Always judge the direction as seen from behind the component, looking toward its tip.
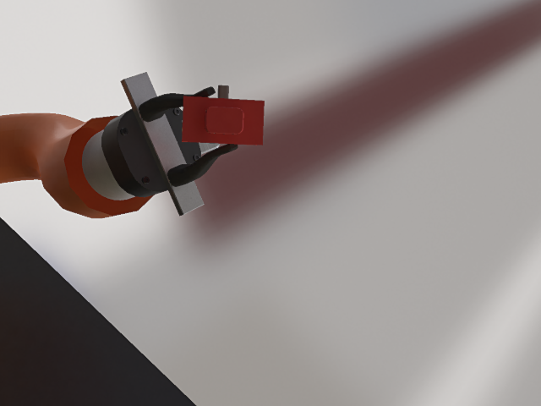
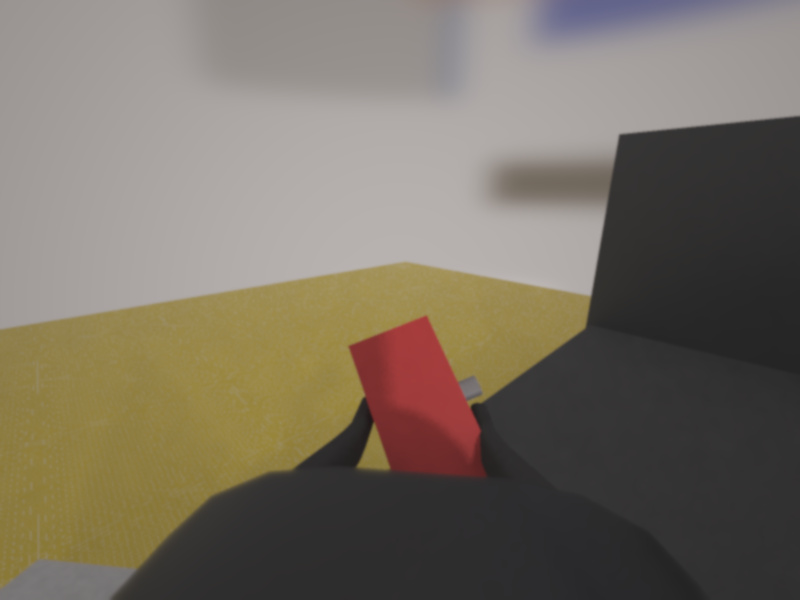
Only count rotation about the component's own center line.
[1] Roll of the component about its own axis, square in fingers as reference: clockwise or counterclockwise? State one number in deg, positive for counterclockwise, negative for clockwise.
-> 25
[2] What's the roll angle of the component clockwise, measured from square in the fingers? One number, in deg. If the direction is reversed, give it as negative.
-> -25
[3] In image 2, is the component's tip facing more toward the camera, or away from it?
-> Away
